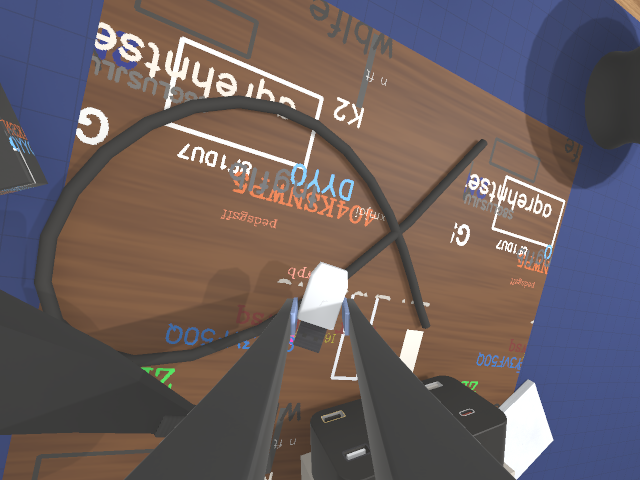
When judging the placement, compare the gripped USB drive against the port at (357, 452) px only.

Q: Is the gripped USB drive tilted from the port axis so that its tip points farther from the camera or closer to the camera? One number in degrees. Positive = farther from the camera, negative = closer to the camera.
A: -8
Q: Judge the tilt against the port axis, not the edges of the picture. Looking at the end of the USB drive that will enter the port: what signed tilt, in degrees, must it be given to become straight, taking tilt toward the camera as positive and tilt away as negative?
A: -8°
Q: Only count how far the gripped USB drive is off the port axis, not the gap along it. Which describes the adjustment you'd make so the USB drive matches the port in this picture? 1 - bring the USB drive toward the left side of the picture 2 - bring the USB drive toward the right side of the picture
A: 2
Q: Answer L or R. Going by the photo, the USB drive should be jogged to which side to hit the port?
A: R
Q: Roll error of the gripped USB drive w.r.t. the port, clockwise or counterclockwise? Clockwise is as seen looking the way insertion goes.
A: clockwise
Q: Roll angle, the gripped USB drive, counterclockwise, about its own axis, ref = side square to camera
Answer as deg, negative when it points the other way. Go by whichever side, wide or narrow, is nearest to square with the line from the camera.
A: +5
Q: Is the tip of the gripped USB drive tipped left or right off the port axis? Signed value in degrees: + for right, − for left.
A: -20
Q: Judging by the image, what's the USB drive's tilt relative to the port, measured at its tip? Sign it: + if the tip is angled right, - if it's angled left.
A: -20°
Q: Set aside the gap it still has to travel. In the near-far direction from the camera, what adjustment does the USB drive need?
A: Move it farther from the camera.
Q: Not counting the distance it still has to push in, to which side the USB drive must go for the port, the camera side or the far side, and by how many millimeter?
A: To the far side, 3.2 mm.
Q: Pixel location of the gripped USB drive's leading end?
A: (306, 347)
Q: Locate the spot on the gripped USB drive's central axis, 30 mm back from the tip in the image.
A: (327, 283)
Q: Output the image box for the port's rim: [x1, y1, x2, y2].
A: [343, 444, 370, 460]
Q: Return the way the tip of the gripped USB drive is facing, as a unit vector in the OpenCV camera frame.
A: [-0.32, 0.95, 0.02]
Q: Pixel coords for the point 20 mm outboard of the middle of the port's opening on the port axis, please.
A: (357, 414)
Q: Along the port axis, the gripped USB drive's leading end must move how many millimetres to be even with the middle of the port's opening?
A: 55.4 mm
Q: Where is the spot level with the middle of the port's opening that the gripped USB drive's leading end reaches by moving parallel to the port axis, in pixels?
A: (309, 457)
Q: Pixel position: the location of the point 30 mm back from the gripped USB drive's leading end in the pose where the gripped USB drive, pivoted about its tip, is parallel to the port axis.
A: (304, 282)
